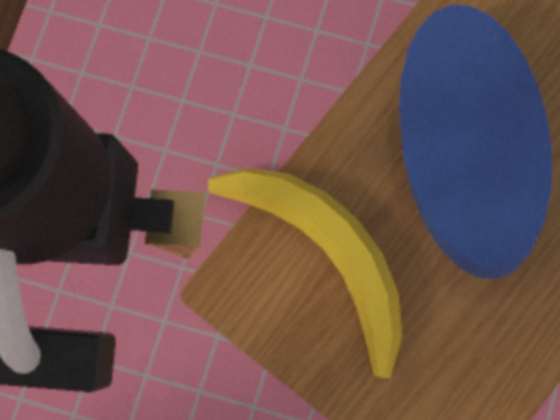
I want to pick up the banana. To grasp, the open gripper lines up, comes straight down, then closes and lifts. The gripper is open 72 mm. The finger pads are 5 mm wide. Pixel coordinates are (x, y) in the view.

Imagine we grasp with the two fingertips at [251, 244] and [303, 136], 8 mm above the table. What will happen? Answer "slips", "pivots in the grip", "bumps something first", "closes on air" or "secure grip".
secure grip
